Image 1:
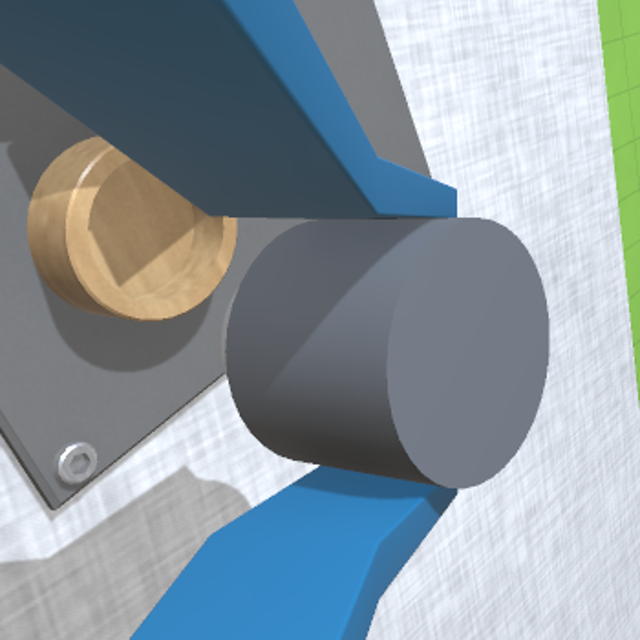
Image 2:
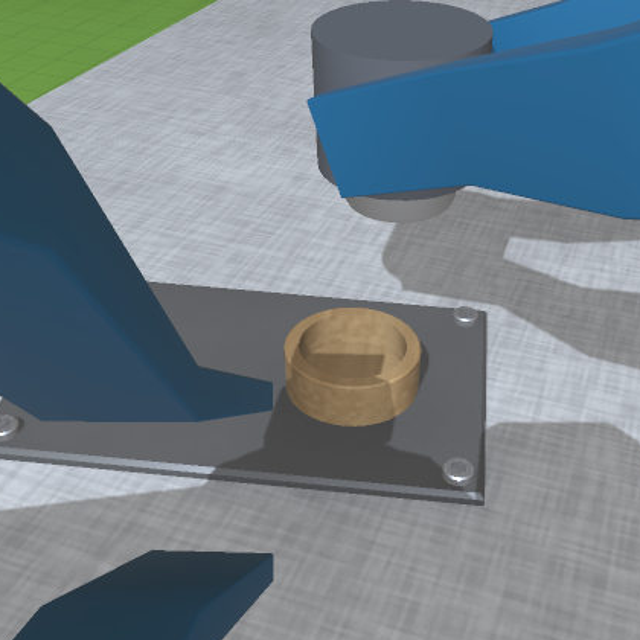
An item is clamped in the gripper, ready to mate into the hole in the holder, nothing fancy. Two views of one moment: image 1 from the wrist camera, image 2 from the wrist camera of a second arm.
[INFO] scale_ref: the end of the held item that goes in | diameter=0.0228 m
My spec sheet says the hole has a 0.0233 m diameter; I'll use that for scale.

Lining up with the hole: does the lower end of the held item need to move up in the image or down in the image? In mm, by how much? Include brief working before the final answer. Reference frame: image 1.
Leading end at (285, 335), hole at (160, 228)
Gap along the axis ≈ 30.0 mm
Pushed straight in, it lands at (153, 316)
Its miss has a component of 88.7 px down in the image
Scale that way ≈ 6.41 px/mm
Offset = 88.7 / 6.41 = 13.8 mm
So: up, 13.8 mm

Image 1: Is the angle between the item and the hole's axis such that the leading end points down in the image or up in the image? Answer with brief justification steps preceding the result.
Leading end at (285, 335)
30 mm back along its center line: (456, 349)
If it were straight, that would be at (454, 360)
The difference has a component of 10.7 px up in the image
At about 8.18 px/mm, that's 10.7 / 8.18 = 1.3 mm
Its rear end leans asin(1.3 / 30) = 2° that way, so its leading end points down in the image
So: down
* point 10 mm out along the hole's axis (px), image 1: (201, 230)
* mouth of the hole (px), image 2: (353, 344)
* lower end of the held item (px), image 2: (399, 196)
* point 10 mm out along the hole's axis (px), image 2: (353, 305)
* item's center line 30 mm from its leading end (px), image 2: (401, 47)
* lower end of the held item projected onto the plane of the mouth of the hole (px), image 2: (393, 317)
